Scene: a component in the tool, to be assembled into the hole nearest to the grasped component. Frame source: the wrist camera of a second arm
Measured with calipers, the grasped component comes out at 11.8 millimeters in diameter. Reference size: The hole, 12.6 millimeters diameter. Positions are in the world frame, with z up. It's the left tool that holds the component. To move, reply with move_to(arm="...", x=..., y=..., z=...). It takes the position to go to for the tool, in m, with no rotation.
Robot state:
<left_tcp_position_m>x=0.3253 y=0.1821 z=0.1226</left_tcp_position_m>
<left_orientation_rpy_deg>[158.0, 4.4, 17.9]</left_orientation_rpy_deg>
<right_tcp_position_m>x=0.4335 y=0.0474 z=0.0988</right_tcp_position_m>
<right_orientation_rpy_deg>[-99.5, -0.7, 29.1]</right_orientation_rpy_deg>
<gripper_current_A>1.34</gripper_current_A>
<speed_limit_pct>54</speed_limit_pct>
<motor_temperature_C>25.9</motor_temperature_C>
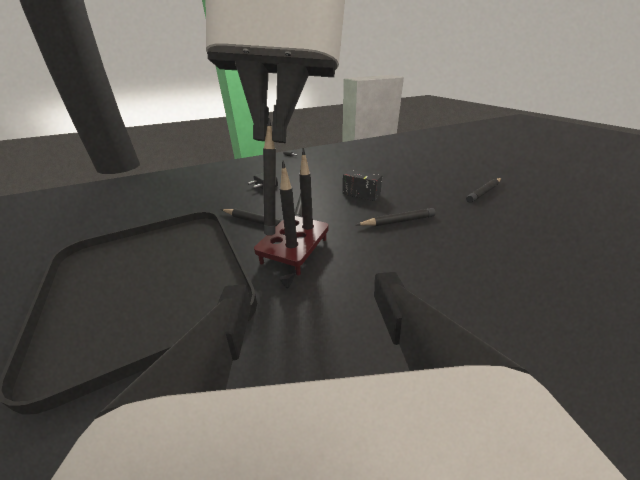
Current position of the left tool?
x=0.3253 y=0.1821 z=0.1226
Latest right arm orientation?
[-99.5, -0.7, 29.1]
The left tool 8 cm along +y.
move_to(arm="left", x=0.3253, y=0.2621, z=0.1226)
